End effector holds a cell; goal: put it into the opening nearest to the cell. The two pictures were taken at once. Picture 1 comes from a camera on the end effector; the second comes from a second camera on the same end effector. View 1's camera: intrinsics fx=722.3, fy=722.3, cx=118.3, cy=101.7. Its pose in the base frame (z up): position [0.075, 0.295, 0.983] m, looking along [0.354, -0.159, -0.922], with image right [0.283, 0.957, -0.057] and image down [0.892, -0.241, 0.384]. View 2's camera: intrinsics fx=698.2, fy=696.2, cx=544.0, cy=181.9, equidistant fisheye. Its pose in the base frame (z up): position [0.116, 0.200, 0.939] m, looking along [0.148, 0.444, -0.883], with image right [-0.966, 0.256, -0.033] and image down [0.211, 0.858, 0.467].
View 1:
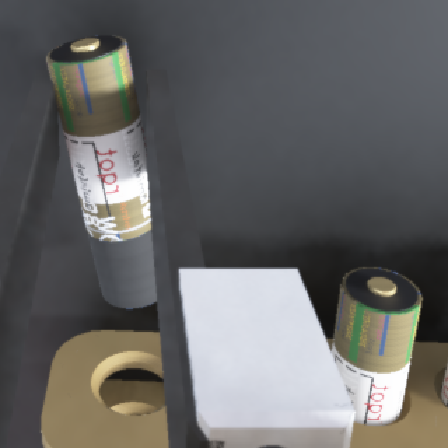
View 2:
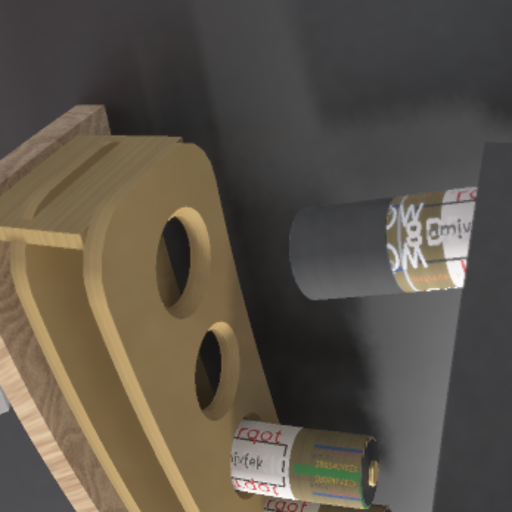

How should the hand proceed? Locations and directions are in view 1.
Swing the cell's back end 11° to the right, pivoting on its tip. Shift the cell 6.8 mm nearer to the camera. Then slide it straight in.
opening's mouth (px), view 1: [134, 381]
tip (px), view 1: [137, 286]
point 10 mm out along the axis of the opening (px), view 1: [134, 351]
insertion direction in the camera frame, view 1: [0.00, 0.92, 0.38]
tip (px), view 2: [309, 254]
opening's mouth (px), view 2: [185, 263]
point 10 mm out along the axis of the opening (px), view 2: [227, 267]
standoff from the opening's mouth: 25.1 mm
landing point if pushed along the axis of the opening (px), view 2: [199, 245]
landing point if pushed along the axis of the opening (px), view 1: [136, 363]
